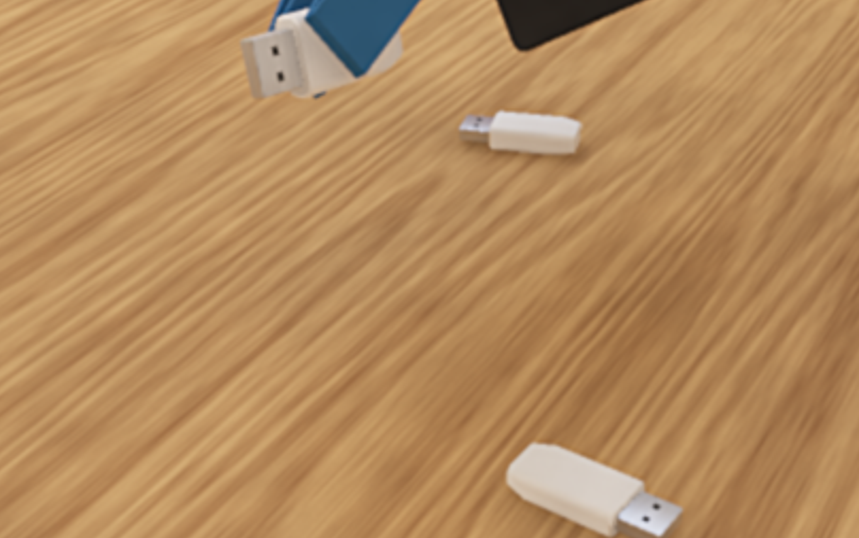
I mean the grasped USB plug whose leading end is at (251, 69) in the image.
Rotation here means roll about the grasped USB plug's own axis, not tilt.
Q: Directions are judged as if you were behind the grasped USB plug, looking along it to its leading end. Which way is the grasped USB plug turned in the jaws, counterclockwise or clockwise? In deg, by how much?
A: 17° counterclockwise
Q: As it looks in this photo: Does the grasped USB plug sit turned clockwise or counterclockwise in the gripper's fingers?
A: Clockwise
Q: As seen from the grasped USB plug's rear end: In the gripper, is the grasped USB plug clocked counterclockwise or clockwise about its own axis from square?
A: Counterclockwise
